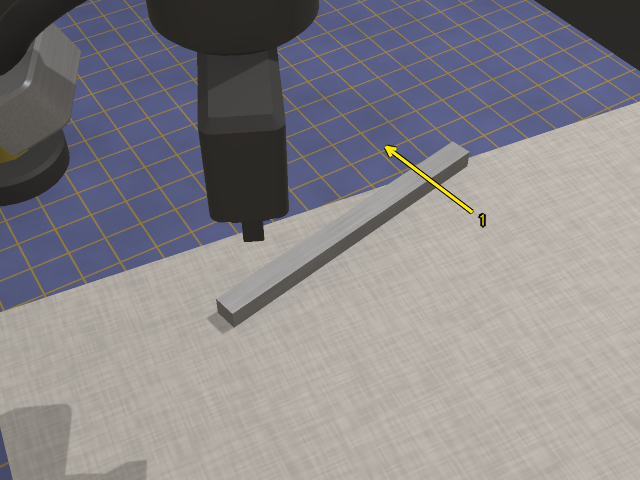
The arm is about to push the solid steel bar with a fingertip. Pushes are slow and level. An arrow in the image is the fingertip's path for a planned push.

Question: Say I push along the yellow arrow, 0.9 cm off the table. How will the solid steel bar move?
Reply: It slides, and turns counterclockwise by about 25° (seen from above).
